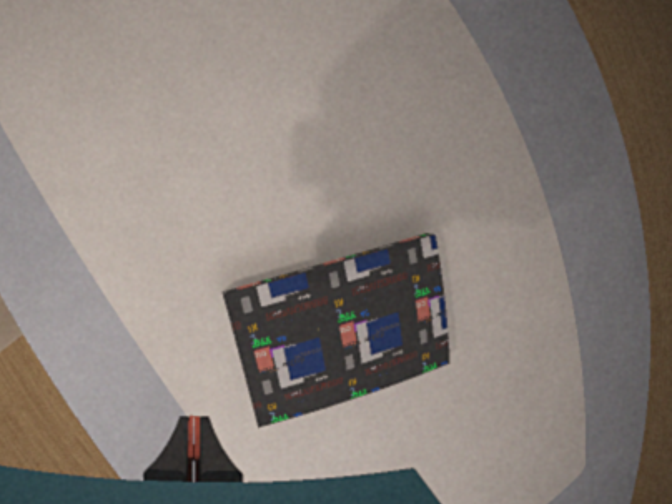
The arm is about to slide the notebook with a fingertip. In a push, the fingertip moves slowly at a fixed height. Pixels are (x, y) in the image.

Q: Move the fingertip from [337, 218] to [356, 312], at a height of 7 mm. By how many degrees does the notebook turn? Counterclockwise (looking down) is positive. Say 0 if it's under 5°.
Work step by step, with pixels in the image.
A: In the image, it goes mostly down.
The center of mass is at [348, 331].
The push's line passes right of the center of mass.
Pushing down, right of the center of mass, turns it clockwise.
Answer: -13
